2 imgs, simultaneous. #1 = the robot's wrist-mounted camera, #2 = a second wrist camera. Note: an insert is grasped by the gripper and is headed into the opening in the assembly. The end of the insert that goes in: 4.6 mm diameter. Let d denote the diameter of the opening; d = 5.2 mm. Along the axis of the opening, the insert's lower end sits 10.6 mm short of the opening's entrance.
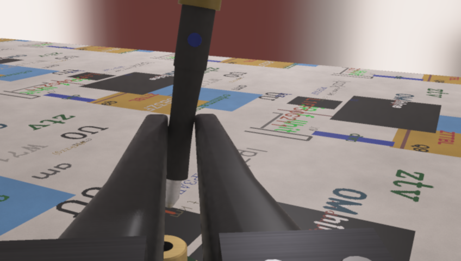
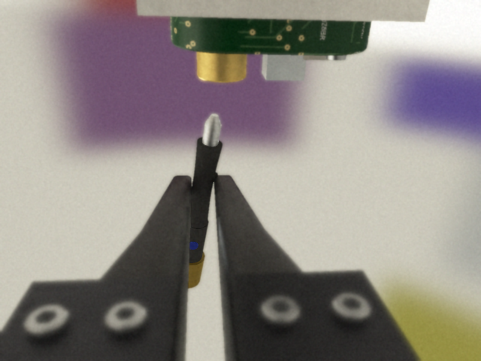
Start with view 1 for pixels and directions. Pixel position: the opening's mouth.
[163, 246]
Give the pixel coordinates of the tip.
[168, 206]
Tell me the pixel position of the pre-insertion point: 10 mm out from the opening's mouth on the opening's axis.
[162, 211]
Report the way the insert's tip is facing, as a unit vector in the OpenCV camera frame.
[-0.17, 0.96, 0.21]
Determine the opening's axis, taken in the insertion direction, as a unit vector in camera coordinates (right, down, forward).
[-0.01, 0.96, 0.29]
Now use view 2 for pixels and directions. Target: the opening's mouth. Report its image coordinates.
[221, 76]
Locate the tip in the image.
[214, 114]
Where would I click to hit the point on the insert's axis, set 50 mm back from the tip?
[190, 253]
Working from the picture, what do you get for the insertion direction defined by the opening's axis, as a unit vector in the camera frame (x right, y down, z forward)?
[0.03, -0.88, -0.48]
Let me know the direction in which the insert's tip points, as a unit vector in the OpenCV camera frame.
[0.20, -0.83, -0.52]
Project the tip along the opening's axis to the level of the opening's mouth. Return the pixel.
[214, 75]
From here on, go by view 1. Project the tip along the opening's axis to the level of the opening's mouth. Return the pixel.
[169, 242]
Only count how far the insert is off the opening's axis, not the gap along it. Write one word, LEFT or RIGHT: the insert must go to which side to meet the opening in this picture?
LEFT
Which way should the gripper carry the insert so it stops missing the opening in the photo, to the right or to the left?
It should carry it to the left.
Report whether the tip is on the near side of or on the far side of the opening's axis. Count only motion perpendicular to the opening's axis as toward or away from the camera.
Far side
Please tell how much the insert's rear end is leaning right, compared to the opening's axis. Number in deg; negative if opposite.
9.3
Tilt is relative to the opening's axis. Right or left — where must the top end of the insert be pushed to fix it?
It must be pushed to the left.
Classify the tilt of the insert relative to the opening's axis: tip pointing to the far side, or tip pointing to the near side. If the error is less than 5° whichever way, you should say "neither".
neither
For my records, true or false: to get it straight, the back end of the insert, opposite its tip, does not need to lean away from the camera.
True
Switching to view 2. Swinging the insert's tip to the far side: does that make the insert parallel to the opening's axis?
Yes
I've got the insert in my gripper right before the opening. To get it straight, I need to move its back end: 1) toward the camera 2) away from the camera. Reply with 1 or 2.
1
